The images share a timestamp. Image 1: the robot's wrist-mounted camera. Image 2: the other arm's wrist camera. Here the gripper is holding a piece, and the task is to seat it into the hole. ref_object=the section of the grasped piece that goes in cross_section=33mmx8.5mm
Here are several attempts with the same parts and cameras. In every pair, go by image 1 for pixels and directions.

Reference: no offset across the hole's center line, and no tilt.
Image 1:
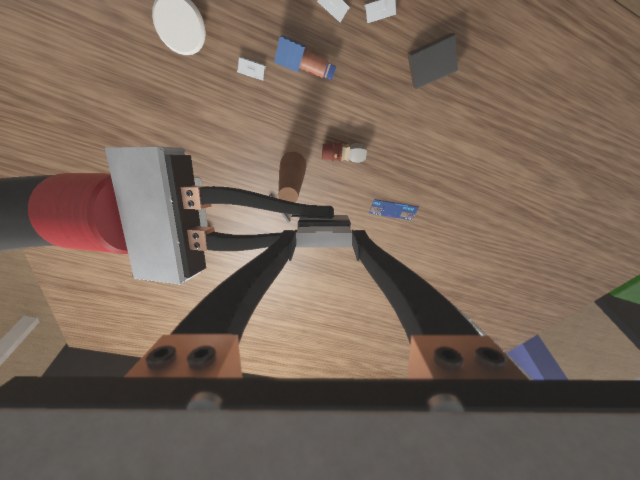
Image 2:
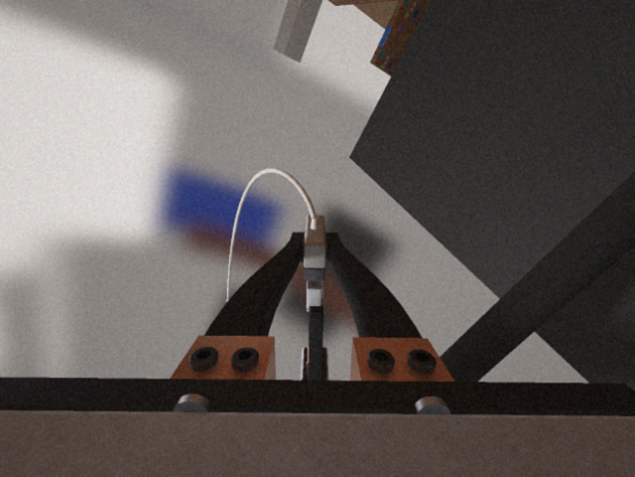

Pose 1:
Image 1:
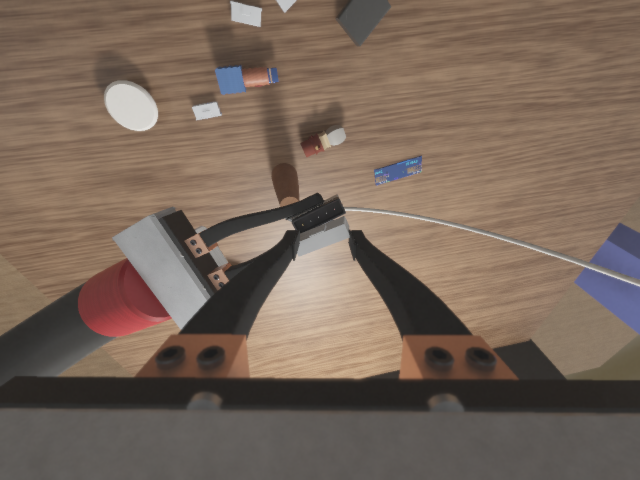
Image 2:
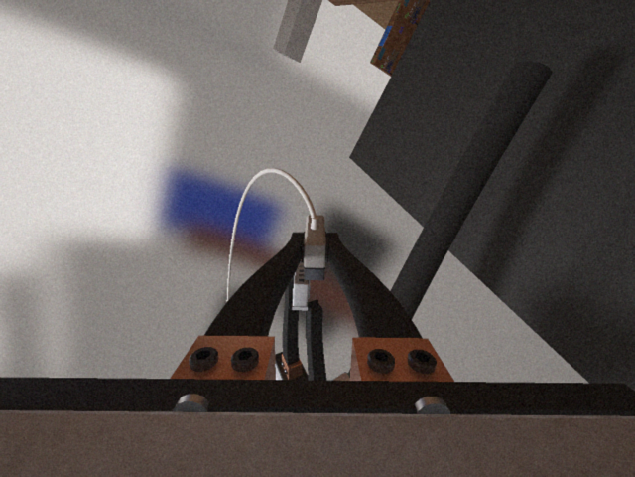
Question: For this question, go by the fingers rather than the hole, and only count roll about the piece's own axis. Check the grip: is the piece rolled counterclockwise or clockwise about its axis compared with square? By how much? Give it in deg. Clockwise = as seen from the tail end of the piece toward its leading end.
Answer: 25° counterclockwise

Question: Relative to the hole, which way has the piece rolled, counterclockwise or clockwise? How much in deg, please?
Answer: 1° clockwise

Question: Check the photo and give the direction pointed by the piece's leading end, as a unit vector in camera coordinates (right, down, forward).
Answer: [0.14, -0.40, 0.91]

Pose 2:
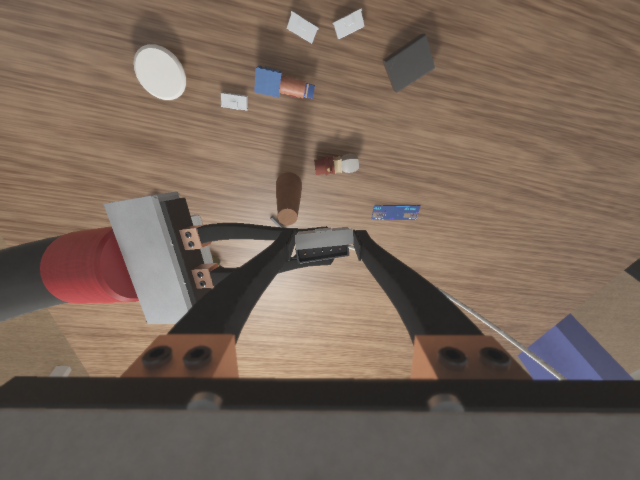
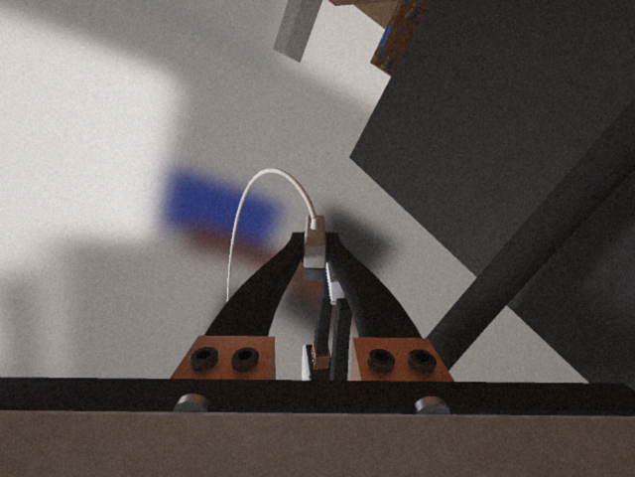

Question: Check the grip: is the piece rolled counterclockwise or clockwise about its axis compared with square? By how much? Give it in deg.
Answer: 6° counterclockwise

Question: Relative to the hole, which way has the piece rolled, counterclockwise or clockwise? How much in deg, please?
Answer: 4° clockwise

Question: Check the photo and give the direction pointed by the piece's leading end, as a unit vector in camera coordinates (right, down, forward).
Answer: [-0.01, -0.15, 0.99]
